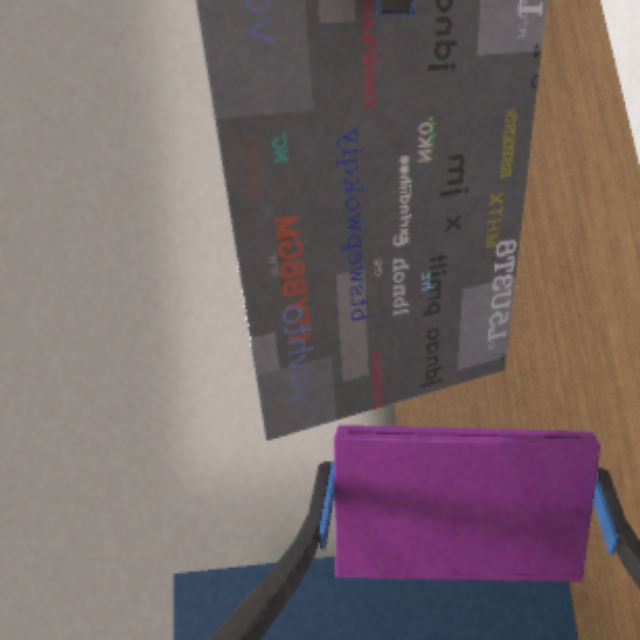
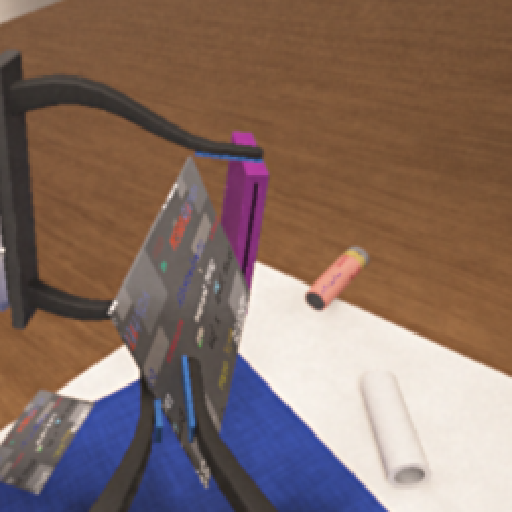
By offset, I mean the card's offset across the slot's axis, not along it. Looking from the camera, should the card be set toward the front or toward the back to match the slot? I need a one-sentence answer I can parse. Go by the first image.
It should be set toward the back.
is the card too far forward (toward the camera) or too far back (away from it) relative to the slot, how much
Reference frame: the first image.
too far forward, 13.3 mm
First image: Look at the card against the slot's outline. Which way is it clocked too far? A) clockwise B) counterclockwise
B
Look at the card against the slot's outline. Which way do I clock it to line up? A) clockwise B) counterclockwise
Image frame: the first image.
A
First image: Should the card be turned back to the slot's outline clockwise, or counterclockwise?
clockwise
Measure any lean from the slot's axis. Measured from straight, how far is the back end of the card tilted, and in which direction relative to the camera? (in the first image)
16°, toward the camera
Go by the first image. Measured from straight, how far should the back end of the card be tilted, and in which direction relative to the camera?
16°, away from the camera
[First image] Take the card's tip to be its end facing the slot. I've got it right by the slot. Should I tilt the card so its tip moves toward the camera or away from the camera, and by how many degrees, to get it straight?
Tip toward the camera, 16°
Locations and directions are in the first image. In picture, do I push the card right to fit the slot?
Yes
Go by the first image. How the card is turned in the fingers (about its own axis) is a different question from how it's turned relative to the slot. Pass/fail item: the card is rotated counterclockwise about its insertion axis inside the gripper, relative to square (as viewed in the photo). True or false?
True
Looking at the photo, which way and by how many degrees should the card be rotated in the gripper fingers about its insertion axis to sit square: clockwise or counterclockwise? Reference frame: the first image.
clockwise, 28°
